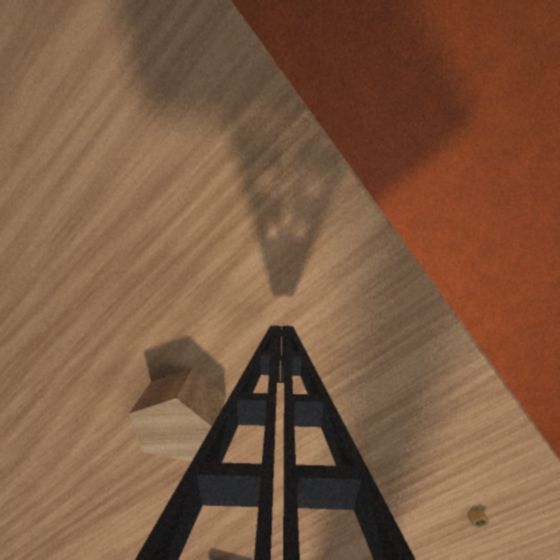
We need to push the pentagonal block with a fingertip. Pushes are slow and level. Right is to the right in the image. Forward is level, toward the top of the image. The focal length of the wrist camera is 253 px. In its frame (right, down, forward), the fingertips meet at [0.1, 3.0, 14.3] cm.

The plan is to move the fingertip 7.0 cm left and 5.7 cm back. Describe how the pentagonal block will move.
It slides, and turns counterclockwise by about 25° (seen from above).

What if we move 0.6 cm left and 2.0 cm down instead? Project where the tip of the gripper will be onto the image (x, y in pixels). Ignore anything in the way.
[271, 316]
